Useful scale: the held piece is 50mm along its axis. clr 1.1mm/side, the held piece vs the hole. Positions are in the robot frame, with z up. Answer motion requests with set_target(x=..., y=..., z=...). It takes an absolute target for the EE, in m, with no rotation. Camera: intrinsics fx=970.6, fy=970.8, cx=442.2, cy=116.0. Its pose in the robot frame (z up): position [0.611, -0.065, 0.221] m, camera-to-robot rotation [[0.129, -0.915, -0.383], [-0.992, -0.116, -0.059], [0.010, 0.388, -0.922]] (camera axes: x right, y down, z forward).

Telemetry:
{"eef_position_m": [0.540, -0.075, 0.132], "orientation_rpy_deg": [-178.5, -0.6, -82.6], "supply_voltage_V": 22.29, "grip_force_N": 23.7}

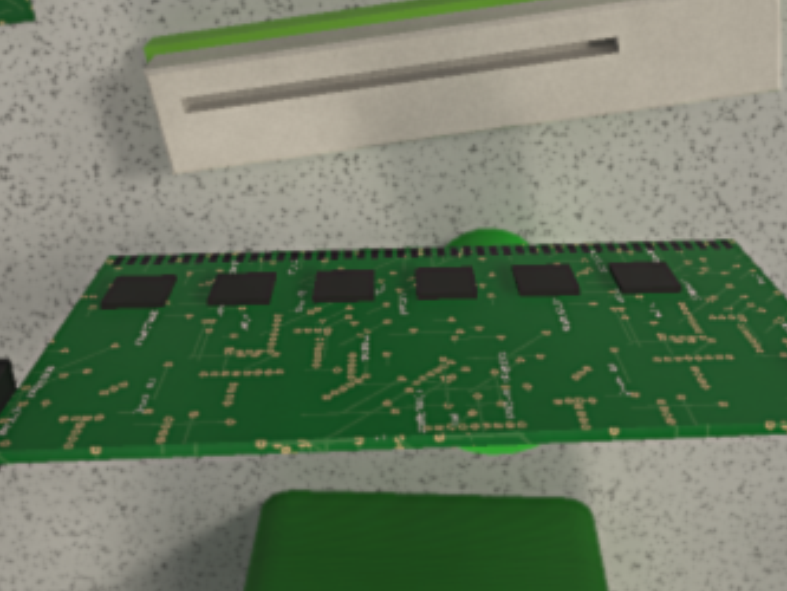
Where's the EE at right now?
[0.540, -0.075, 0.132]
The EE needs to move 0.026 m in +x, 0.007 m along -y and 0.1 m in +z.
set_target(x=0.566, y=-0.082, z=0.232)
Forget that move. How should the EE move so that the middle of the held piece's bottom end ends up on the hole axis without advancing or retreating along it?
set_target(x=0.541, y=-0.068, z=0.132)
